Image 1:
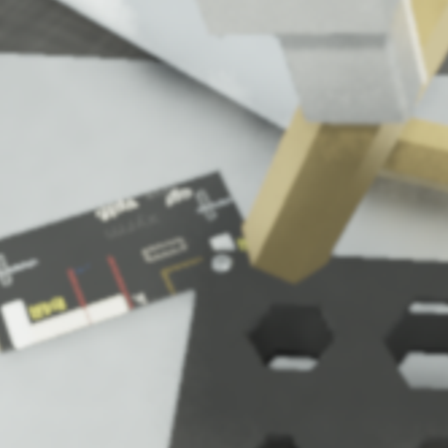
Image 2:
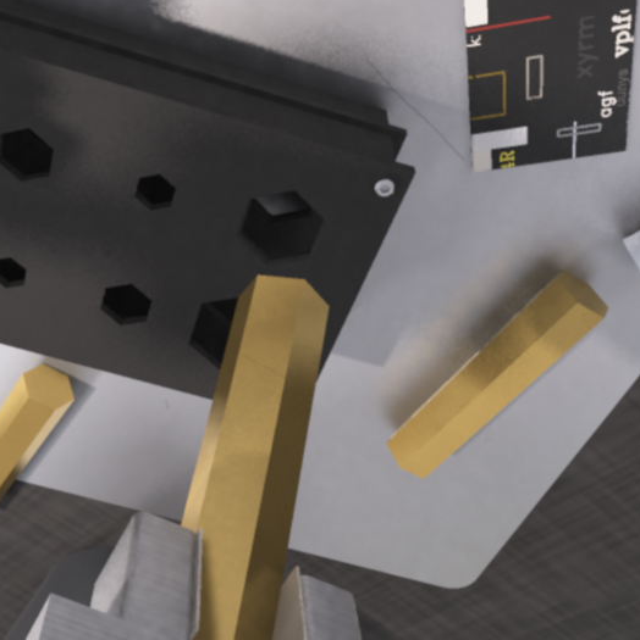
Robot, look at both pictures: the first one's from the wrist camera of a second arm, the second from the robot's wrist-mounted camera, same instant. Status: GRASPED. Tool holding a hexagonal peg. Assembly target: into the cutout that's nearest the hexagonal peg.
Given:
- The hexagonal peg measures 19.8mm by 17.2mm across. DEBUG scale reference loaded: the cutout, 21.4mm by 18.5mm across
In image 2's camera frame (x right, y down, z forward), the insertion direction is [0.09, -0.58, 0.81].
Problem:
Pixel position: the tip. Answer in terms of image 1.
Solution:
[284, 245]

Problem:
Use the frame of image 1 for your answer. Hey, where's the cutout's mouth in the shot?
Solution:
[291, 333]

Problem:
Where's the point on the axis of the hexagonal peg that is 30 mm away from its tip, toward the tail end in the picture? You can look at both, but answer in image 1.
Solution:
[328, 159]

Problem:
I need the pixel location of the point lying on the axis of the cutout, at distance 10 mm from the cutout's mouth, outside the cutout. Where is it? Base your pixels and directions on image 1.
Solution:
[289, 307]

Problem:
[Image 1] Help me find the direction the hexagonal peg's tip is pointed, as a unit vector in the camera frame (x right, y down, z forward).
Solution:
[-0.33, 0.51, 0.80]

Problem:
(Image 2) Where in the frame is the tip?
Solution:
[283, 301]

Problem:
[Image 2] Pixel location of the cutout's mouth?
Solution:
[281, 228]

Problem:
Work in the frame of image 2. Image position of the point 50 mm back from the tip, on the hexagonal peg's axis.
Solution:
[236, 521]

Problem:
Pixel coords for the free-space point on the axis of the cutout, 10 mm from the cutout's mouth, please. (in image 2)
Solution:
[279, 250]

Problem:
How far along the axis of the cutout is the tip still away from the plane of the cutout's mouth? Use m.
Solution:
0.0304 m

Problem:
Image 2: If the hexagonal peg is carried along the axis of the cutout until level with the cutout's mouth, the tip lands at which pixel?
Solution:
[287, 228]

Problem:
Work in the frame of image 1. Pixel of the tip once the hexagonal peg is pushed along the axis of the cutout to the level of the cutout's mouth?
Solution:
[289, 328]

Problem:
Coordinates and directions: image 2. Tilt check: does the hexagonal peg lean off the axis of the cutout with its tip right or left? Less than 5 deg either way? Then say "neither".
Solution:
right

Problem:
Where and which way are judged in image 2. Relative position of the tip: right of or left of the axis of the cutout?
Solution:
right

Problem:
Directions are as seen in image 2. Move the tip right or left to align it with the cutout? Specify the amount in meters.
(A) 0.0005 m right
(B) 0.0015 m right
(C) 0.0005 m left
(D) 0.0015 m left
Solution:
D

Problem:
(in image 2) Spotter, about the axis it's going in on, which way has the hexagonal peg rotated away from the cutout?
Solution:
Clockwise

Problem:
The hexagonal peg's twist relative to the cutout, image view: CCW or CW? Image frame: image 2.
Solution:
CW

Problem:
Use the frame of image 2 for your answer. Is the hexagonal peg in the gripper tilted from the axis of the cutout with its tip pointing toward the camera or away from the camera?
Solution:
toward

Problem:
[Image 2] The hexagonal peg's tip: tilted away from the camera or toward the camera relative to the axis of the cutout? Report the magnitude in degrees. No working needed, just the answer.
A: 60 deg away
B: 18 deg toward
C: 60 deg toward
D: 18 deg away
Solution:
B
